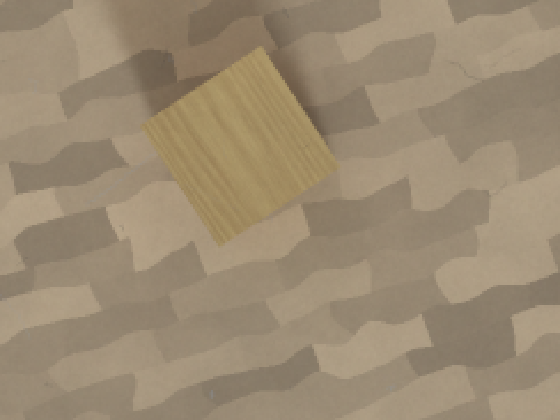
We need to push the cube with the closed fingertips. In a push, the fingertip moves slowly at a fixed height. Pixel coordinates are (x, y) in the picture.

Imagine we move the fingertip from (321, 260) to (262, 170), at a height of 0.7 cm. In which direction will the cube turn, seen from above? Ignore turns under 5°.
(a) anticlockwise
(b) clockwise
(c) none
c
